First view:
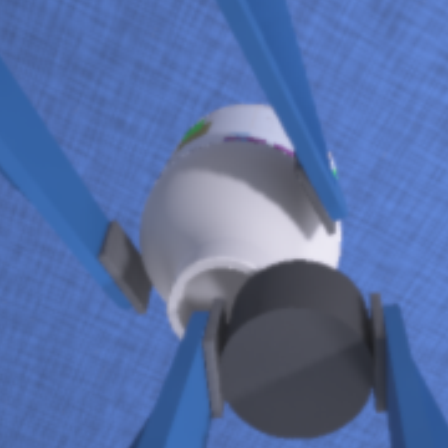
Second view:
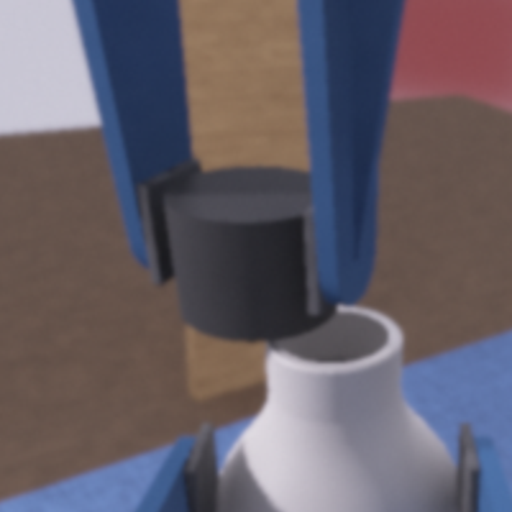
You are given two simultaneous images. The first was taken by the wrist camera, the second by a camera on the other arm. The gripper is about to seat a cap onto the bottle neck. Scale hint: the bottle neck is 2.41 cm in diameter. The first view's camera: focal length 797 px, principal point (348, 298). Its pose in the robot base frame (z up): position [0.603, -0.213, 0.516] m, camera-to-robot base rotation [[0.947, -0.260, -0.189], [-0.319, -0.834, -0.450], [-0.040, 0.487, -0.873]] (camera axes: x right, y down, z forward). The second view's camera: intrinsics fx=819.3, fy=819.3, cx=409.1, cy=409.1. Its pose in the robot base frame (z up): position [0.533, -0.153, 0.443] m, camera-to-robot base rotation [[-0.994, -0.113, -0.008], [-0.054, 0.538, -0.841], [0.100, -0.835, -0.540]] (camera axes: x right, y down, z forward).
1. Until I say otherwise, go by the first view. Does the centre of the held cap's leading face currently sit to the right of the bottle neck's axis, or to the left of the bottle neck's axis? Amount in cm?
Right, 1.58 cm
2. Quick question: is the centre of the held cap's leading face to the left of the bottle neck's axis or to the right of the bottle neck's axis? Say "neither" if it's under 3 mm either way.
Right
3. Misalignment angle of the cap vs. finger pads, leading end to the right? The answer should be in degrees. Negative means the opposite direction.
0
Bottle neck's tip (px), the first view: (224, 310)
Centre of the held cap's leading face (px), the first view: (300, 321)
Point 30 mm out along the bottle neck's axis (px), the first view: (205, 390)
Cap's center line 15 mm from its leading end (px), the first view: (297, 359)
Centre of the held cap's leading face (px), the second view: (260, 305)
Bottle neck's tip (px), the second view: (334, 335)
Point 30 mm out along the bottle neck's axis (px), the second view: (328, 166)
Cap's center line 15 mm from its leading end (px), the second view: (254, 227)
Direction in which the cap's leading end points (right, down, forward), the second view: [-0.02, 0.83, 0.55]
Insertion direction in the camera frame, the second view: [-0.02, 0.83, 0.55]
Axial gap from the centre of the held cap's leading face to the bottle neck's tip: 0.19 cm
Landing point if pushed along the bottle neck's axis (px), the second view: (261, 314)
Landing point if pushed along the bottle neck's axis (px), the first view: (300, 317)
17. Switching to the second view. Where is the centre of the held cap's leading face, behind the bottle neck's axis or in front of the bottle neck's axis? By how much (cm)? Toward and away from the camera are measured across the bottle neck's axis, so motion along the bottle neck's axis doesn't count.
Behind, 0.94 cm
